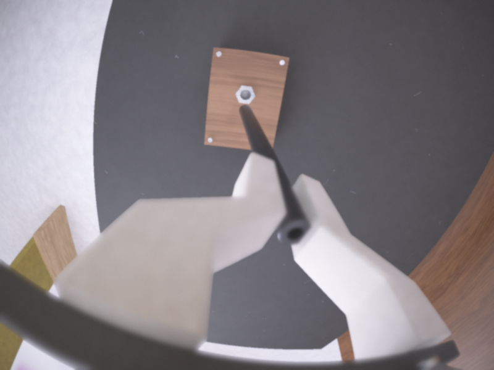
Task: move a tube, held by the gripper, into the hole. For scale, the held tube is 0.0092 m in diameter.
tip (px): (245, 110)
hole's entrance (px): (245, 94)
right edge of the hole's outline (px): (250, 94)
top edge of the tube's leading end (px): (245, 104)
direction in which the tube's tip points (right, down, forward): [-0.11, -0.55, 0.83]
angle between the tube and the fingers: 7°

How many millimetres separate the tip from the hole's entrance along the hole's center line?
Hard to tell when looking along the axis: probably 19 to 40 mm. A side view would help.
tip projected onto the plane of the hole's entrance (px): (245, 102)
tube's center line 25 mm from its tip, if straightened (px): (244, 118)

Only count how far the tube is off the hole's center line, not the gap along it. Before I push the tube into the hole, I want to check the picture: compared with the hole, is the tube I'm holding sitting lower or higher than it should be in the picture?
lower

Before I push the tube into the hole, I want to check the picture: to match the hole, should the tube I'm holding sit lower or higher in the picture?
higher

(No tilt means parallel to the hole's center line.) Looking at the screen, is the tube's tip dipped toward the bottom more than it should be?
No

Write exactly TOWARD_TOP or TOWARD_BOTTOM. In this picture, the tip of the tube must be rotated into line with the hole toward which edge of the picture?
TOWARD_BOTTOM

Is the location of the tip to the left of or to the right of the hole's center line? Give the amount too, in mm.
0.1 mm left

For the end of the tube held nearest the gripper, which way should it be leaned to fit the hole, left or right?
left
